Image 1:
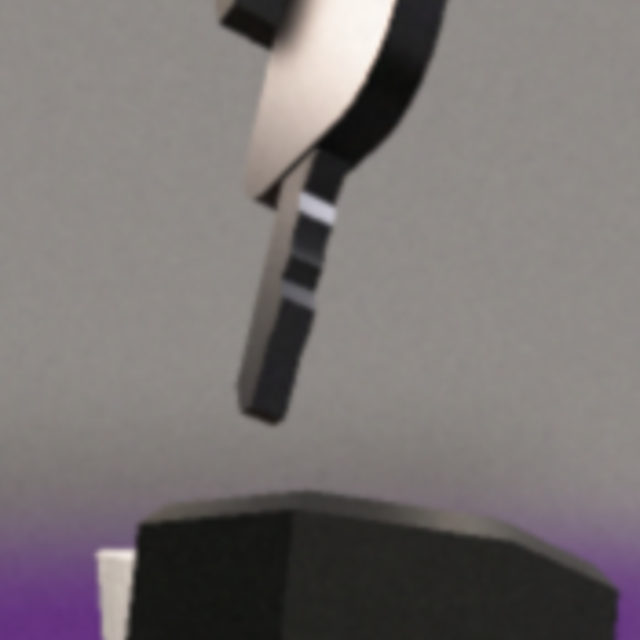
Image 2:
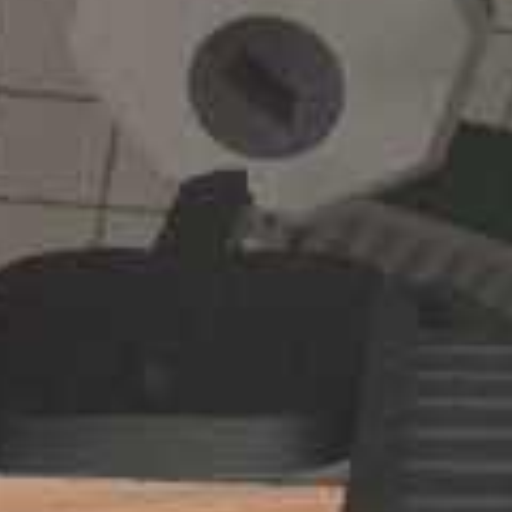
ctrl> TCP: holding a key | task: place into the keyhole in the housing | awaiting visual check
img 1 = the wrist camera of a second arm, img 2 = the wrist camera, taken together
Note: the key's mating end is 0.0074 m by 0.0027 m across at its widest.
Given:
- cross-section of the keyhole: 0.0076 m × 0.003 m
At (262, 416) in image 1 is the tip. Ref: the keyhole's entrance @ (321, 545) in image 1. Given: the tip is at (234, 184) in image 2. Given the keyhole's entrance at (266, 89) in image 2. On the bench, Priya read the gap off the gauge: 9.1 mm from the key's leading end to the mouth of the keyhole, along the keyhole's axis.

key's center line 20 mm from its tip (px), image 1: (318, 171)
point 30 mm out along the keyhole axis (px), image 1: (359, 158)
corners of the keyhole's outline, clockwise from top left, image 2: (242, 49), (311, 104), (289, 128), (220, 73)
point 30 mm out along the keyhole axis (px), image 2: (230, 252)
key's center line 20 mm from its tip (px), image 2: (201, 272)
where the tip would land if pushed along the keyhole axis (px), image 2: (244, 139)
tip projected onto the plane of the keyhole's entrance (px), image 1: (250, 537)
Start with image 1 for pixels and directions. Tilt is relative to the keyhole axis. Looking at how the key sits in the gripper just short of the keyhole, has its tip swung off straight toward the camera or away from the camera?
Its tip has swung 3.1° toward the camera.
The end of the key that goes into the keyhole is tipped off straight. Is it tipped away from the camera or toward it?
toward
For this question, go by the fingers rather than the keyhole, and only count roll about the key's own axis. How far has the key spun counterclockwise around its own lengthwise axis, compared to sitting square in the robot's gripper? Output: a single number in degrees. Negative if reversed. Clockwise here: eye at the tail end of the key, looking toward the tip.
0.0
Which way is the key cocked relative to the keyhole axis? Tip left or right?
left
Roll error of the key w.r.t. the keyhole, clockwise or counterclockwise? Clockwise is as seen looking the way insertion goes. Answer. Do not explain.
counterclockwise
